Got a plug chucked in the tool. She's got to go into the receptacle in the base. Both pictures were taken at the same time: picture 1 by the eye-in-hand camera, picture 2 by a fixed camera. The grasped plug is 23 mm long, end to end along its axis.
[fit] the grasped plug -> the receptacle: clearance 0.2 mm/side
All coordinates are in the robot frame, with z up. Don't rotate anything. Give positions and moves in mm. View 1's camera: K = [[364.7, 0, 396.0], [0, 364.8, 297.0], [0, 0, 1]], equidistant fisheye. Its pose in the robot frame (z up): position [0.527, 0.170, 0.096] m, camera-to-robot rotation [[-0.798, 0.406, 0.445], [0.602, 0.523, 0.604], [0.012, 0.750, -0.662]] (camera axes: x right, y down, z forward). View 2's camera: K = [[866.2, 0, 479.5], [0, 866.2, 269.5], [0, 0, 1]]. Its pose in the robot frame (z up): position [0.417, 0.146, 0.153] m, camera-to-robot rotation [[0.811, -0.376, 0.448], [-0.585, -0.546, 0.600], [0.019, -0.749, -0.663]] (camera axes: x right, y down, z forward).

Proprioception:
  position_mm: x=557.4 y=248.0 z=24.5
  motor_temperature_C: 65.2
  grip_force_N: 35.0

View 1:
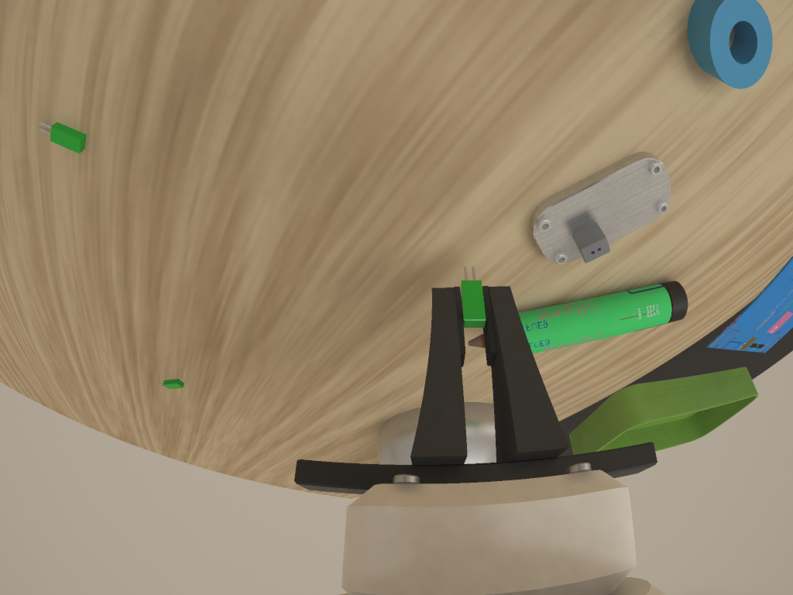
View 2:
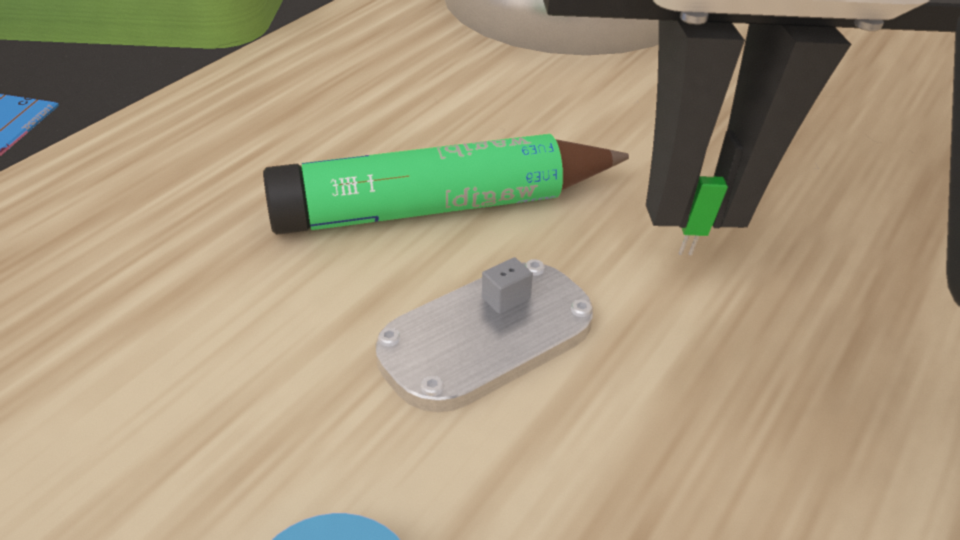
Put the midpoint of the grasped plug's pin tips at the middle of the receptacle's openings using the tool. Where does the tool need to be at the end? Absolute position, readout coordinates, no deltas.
x=518.2 y=268.8 z=23.1
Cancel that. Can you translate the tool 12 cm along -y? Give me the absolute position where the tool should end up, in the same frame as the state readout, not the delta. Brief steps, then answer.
Now at x=557.4 y=248.0 z=24.5
Move by x=0.0 y=-120.0 z=0.0
x: 557.4 + 0.0 = 557.4
y: 248.0 - 120.0 = 128.0
z: 24.5 + 0.0 = 24.5
Answer: x=557.4 y=128.0 z=24.5
